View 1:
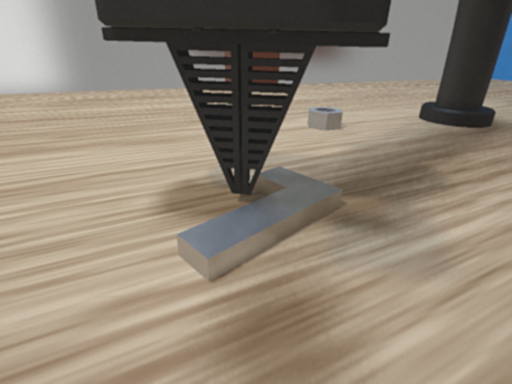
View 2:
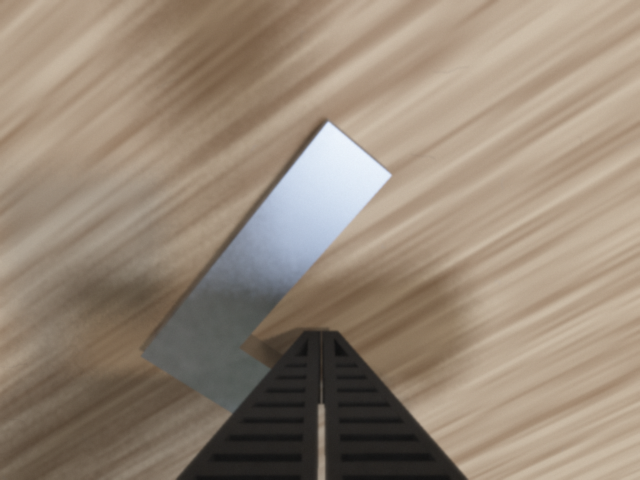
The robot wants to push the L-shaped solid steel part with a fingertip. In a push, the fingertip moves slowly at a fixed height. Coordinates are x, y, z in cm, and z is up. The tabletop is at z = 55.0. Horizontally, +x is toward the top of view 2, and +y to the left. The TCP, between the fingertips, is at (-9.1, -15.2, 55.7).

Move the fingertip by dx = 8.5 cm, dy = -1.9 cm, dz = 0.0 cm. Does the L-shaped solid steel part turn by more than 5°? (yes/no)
yes

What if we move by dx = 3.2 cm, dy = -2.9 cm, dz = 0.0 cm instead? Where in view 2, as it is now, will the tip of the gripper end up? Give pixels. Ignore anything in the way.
(412, 250)

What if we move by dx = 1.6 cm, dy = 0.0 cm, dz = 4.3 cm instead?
(321, 380)
